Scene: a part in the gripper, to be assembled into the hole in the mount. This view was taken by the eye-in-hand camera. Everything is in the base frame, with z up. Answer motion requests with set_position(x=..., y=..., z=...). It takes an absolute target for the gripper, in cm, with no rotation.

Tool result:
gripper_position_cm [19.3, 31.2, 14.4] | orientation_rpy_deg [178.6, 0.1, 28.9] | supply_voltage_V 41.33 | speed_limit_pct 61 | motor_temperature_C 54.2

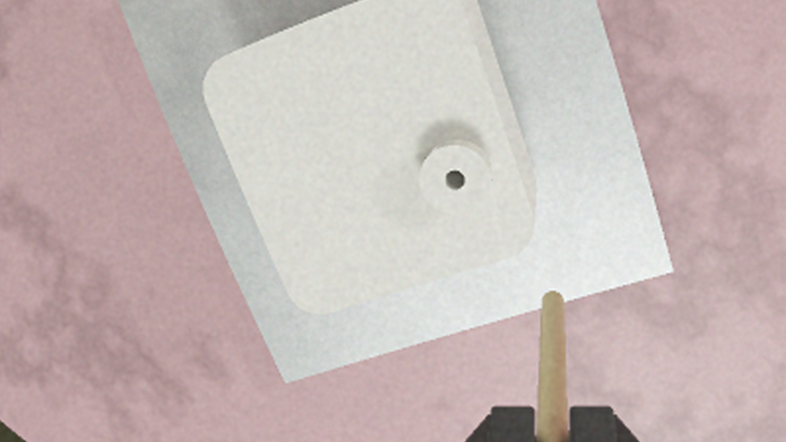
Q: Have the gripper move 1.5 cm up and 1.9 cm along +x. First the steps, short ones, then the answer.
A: Now at [19.3, 31.2, 14.4]
Move by [1.9, 0.0, 1.5]
x: 19.3 + 1.9 = 21.2
y: 31.2 + 0.0 = 31.2
z: 14.4 + 1.5 = 15.9
Final answer: set_position(x=21.2, y=31.2, z=15.9)
